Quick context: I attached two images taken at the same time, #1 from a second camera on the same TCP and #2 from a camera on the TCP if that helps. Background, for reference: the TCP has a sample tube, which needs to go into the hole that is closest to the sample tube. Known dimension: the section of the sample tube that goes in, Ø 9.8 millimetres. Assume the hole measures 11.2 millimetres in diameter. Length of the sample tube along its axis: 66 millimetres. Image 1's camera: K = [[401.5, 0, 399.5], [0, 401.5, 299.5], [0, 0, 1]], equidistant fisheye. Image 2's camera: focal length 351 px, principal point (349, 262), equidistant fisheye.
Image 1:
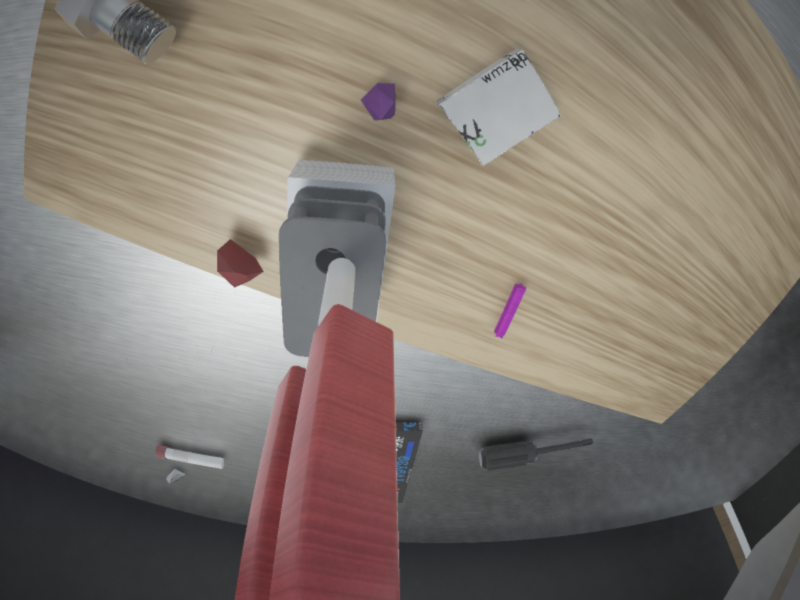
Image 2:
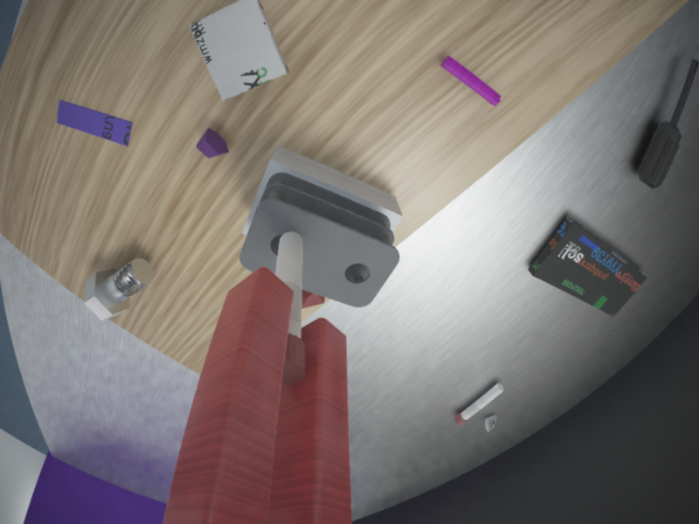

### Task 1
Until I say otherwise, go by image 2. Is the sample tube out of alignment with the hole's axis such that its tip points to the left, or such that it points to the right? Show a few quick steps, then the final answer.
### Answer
Tip at (291, 240)
20 mm back along its center line: (289, 270)
If it were straight, that would be at (286, 269)
The difference has a component of 2.7 px to the right
At about 2.71 px/mm, that's 2.7 / 2.71 = 1.0 mm
Its back end leans asin(1.0 / 20) = 3° that way, so its tip points to the left
Answer: left

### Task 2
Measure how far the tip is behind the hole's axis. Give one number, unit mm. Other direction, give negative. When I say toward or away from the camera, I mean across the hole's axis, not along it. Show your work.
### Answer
Image 2: tip at (291, 240), hole at (283, 246)
Image 1: tip at (342, 268), hole at (330, 261)
Let g be the gap along the axis, d the offset away from image 2's camera, and s the offset to the right in image 2
s ≈ 2.9 mm
In image 2 it looks -2.9 mm out along the axis: 0.55 g + 0.83 d - 0.01 s = -2.9
In image 1 it looks 4.4 mm across the axis (right is positive): -0.95 d + 0.31 s = 4.4
Solving: g = 0.3 mm, d = -3.7 mm
Answer: -3.7

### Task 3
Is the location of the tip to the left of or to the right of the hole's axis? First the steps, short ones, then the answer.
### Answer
Tip at (291, 240), hole at (283, 246)
Gap along the axis ≈ 0.4 mm
Pushed straight in, it lands at (291, 240)
Its miss has a component of 6.8 px to the right
Scale that way ≈ 2.39 px/mm
Offset = 6.8 / 2.39 = 2.8 mm
Answer: right

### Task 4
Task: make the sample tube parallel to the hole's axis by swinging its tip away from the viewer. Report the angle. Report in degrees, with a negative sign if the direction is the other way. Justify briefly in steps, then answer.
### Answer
Tip at (291, 240)
20 mm back along its center line: (289, 270)
If it were straight, that would be at (286, 269)
The difference has a component of 0.7 px away from the viewer
At about 2.17 px/mm, that's 0.7 / 2.17 = 0.3 mm
Its back end leans asin(0.3 / 20) = 1° that way, so its tip points toward the viewer
Answer: +1
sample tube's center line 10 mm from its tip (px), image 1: (339, 285)
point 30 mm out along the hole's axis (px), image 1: (321, 315)
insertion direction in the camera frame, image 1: [-0.05, -0.60, 0.80]
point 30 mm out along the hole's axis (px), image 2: (274, 292)
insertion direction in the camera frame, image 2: [-0.04, -0.58, 0.82]
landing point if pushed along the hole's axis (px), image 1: (342, 267)
